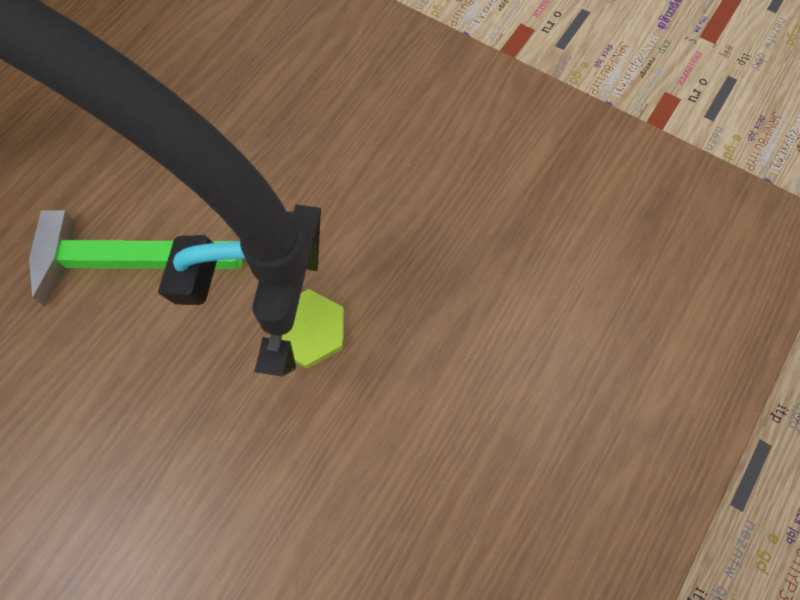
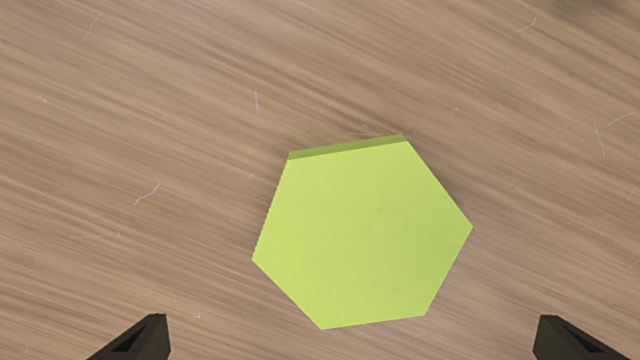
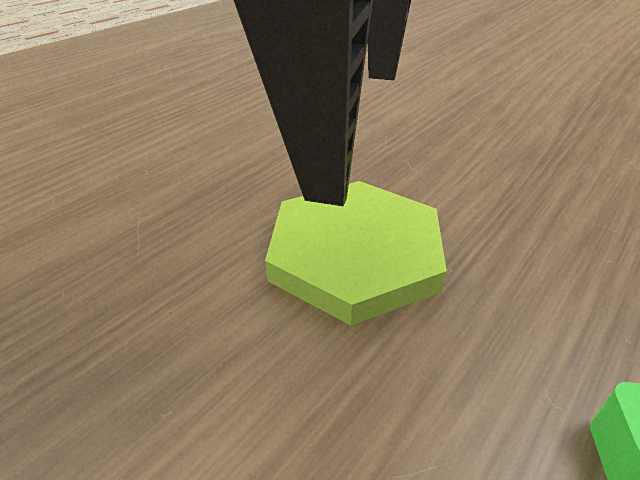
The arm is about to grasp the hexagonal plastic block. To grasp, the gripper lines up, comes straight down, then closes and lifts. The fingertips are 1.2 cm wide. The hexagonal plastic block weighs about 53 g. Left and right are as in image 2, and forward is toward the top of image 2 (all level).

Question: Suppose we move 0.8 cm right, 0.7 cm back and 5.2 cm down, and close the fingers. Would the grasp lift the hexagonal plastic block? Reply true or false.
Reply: true

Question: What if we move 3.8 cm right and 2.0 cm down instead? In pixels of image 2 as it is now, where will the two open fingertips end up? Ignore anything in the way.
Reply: (308, 288) and (619, 289)

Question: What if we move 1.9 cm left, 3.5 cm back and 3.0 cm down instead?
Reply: (156, 355) and (426, 356)

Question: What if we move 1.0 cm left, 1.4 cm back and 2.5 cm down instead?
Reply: (169, 315) and (461, 316)

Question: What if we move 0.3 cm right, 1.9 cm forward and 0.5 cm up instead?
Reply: (165, 282) and (572, 283)

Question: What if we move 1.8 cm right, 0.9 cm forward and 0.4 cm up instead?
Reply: (229, 312) and (619, 313)

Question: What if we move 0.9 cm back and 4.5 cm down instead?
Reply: (212, 273) and (472, 274)

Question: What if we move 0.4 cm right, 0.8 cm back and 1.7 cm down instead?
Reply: (201, 316) and (516, 317)
